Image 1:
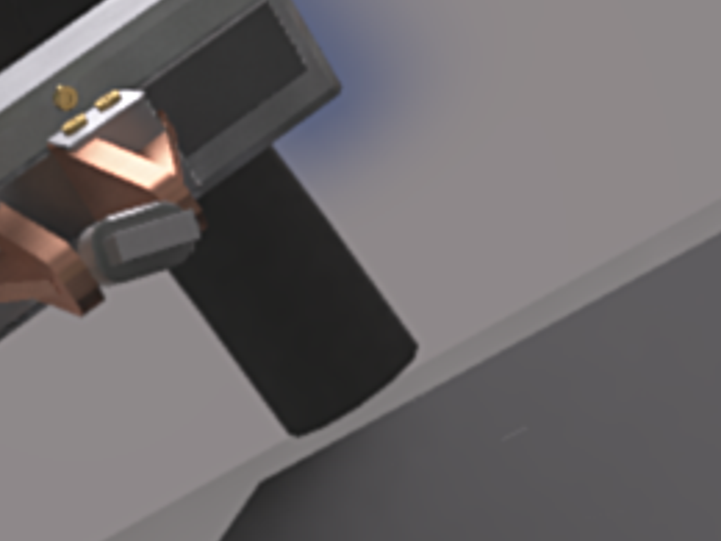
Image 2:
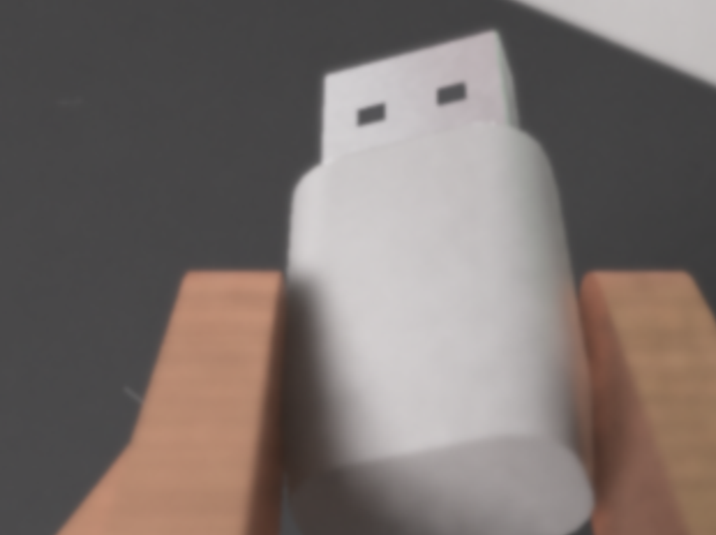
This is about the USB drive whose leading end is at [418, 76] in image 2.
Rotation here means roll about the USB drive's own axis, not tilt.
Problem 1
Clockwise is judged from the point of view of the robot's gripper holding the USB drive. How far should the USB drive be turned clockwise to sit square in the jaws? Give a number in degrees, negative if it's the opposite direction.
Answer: 18
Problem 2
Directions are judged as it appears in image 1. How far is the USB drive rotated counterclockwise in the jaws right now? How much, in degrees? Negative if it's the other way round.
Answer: -18
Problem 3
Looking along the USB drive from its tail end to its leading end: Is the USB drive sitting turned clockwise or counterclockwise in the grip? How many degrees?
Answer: 18° counterclockwise
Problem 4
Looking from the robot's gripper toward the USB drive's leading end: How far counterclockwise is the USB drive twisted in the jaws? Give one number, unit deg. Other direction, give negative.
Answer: 18
